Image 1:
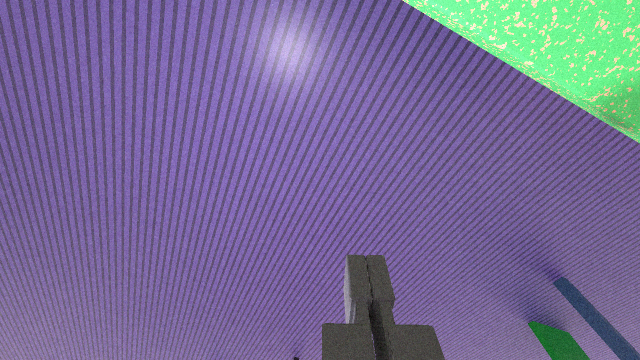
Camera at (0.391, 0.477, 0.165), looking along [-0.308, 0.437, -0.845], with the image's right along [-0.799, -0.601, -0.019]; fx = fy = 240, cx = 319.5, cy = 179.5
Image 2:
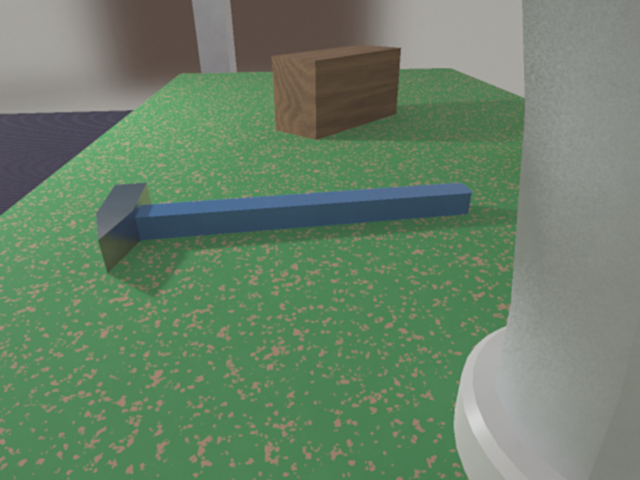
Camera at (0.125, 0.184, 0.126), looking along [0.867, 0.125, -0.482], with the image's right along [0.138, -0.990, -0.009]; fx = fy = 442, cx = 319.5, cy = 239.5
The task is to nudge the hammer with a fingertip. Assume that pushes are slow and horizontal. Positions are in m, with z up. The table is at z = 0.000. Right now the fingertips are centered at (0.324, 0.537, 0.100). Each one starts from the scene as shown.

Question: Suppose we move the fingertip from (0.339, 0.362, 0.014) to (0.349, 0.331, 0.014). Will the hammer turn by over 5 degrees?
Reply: No.

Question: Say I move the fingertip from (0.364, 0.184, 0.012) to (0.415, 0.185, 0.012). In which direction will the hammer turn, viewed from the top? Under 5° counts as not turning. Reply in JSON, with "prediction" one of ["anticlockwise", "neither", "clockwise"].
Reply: {"prediction": "anticlockwise"}

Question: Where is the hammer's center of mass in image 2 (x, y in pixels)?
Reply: (153, 216)

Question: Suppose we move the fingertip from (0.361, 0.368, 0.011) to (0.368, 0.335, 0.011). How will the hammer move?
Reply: It slides, and turns clockwise by about 25° (seen from above).

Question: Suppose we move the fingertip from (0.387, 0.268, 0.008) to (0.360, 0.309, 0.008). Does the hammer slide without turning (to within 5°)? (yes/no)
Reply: no

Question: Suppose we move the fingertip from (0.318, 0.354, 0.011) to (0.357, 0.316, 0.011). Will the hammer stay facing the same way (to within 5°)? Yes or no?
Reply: Yes
